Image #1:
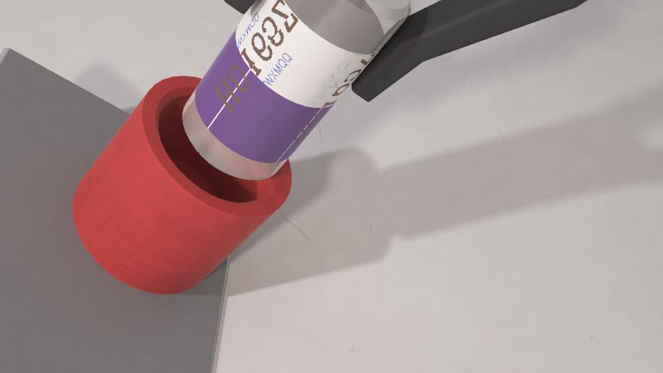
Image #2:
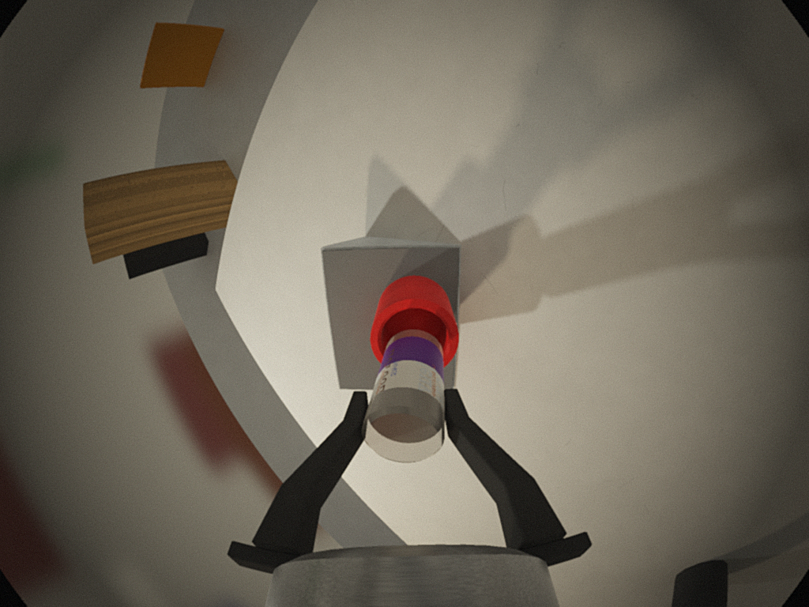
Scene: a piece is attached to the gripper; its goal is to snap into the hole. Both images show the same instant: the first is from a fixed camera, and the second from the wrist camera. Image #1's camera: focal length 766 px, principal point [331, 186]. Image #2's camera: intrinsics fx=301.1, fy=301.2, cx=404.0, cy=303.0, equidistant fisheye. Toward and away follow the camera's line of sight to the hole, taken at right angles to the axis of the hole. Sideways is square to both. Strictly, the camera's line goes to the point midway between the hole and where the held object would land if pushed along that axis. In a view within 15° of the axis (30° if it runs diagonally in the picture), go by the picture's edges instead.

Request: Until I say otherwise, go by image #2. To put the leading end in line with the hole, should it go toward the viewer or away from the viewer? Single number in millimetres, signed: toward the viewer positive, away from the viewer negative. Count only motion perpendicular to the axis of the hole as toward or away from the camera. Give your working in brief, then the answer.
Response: Image #2: leading end at [414, 353], hole at [414, 340]
Image #1: leading end at [230, 139], hole at [221, 143]
Let g be the gap along the axis, d the offset away from image #2's camera, and s the offset to the right in image #2
s ≈ -0.3 mm
In image #2 it looks 7.5 mm out along the axis: 0.48 g + 0.88 d = 7.5
In image #1 it looks 2.9 mm out along the axis: 0.79 g - 0.58 d + 0.21 s = 2.9
Solving: g = 7.1 mm, d = 4.6 mm
=> 4.6

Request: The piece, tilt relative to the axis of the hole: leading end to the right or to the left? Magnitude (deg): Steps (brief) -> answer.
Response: Leading end at [414, 353]
50 mm back along its center line: [406, 410]
If it were straight, that would be at [414, 410]
The difference has a component of 8.2 px to the left
At about 2.24 px/mm, that's 8.2 / 2.24 = 3.7 mm
Its rear end leans asin(3.7 / 50) = 4° that way, so its leading end points to the right
=> 4° right

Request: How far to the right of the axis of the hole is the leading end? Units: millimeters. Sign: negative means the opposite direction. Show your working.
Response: Leading end at [414, 353], hole at [414, 340]
Gap along the axis ≈ 7.2 mm
Pushed straight in, it lands at [414, 347]
Its miss has a component of 0.5 px to the left
Scale that way ≈ 1.65 px/mm
Offset = 0.5 / 1.65 = 0.3 mm
=> -0.3
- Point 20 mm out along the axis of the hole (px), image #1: [256, 103]
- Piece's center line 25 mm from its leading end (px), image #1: [272, 83]
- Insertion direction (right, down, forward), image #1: [-0.61, 0.56, 0.56]
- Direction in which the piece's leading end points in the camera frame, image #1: [-0.55, 0.59, 0.59]
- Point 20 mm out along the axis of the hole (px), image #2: [415, 358]
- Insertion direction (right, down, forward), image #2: [0.02, -0.36, 0.93]
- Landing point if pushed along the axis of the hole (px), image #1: [218, 153]
